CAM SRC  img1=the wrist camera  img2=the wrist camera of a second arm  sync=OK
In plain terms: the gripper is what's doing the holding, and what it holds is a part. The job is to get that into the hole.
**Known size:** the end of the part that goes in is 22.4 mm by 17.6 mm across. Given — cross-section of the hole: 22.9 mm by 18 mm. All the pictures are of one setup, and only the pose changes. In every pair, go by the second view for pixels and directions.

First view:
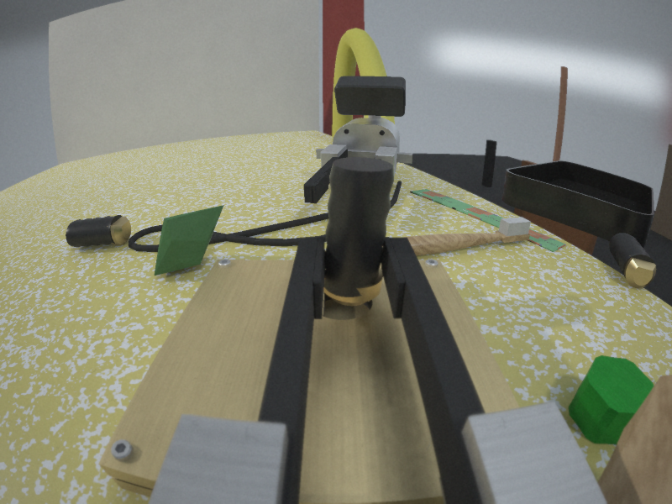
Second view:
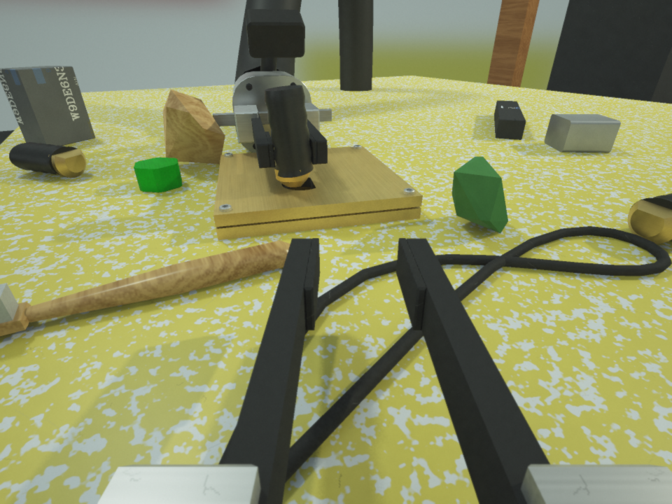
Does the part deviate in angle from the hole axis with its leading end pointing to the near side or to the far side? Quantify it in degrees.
1° to the near side
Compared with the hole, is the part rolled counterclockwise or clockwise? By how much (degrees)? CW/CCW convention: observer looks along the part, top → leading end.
26° clockwise
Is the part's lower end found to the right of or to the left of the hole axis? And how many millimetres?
2.6 mm left

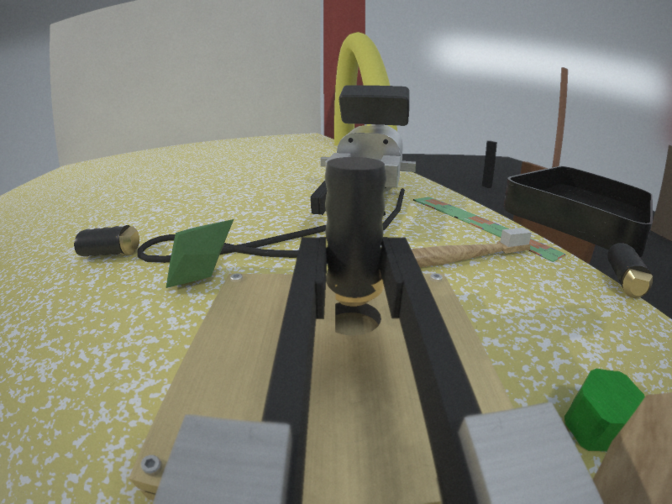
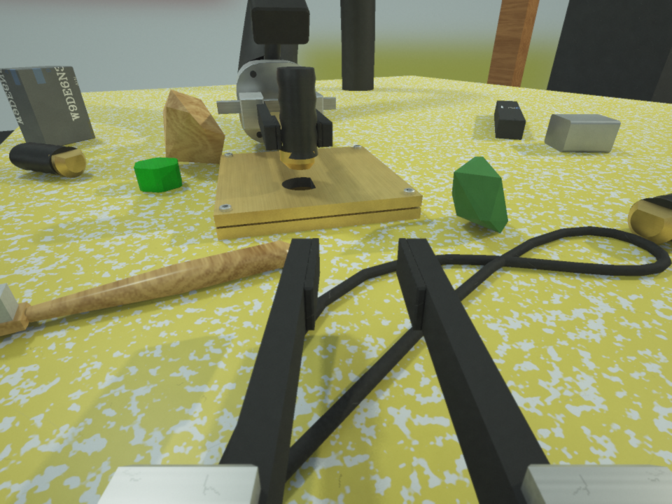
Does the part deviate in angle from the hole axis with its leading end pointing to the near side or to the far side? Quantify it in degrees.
0°
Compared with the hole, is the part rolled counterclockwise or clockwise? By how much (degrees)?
0°
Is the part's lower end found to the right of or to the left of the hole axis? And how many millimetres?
0.0 mm

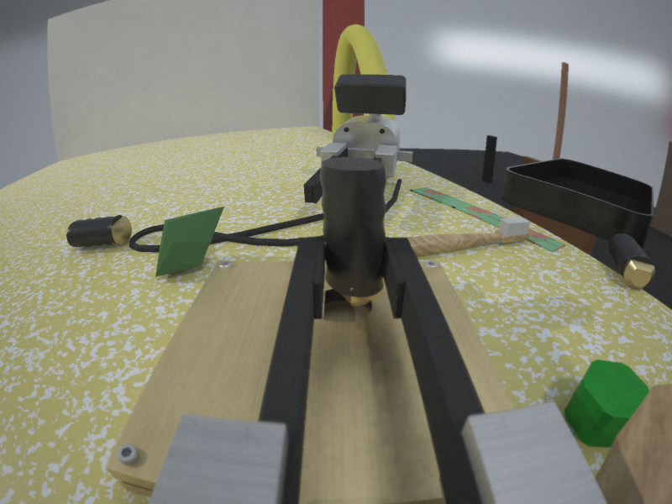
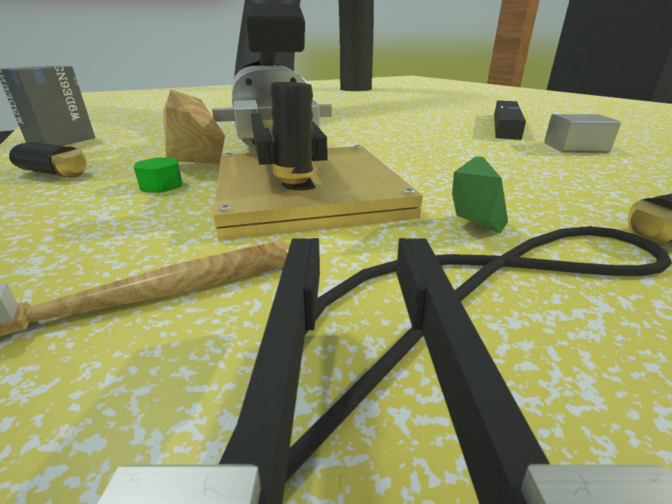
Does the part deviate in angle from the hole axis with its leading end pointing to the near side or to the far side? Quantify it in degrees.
0°
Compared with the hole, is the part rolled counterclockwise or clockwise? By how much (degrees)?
27° counterclockwise
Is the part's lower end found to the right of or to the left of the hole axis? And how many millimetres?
4.4 mm left

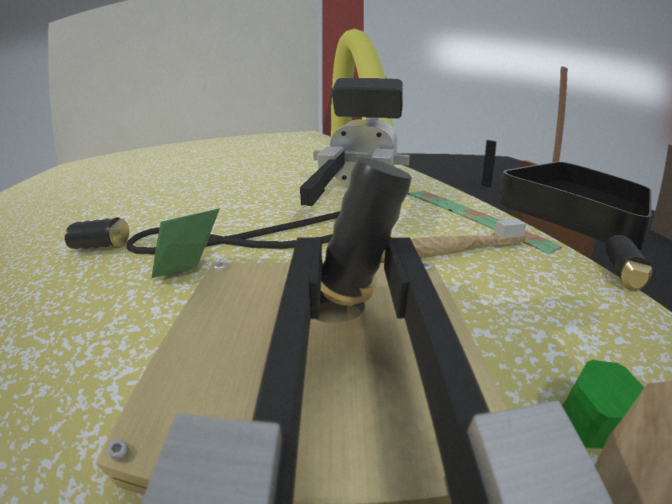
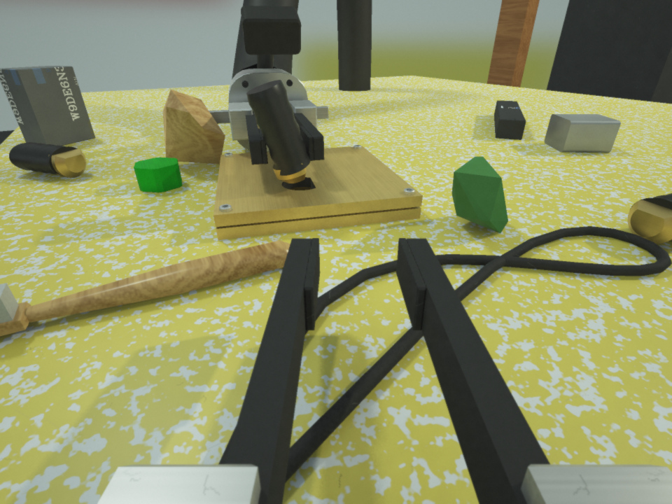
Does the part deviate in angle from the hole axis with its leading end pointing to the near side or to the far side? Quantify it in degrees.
3° to the far side
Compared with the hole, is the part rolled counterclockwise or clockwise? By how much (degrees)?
12° clockwise
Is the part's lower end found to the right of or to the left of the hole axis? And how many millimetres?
1.8 mm left
